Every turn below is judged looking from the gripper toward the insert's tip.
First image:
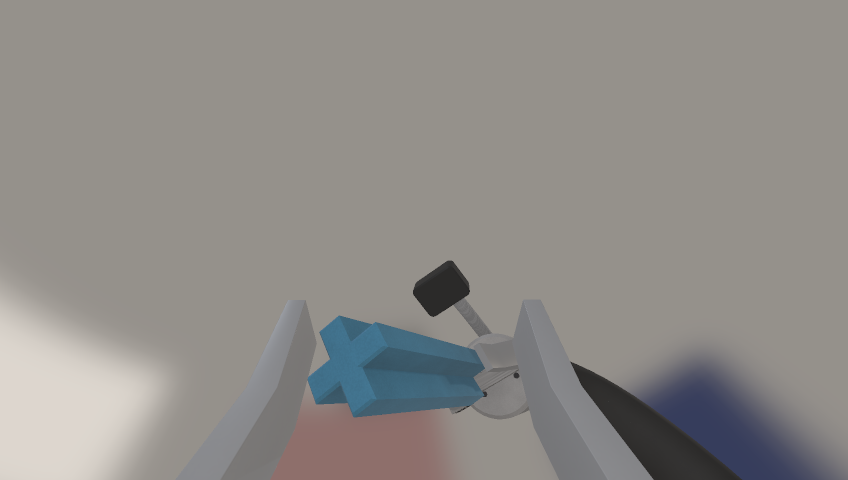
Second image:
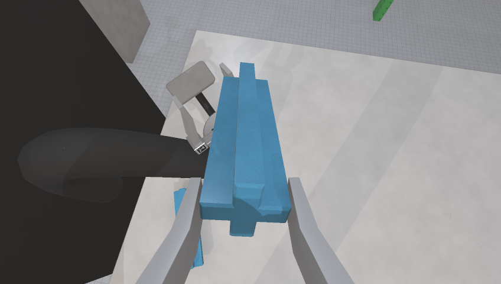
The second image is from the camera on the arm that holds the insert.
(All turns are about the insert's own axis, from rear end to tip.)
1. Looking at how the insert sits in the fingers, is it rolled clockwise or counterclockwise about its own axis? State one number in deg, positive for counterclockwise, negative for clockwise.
-5
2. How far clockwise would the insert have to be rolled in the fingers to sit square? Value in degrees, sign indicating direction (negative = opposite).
-5
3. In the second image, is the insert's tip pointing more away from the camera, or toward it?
Away
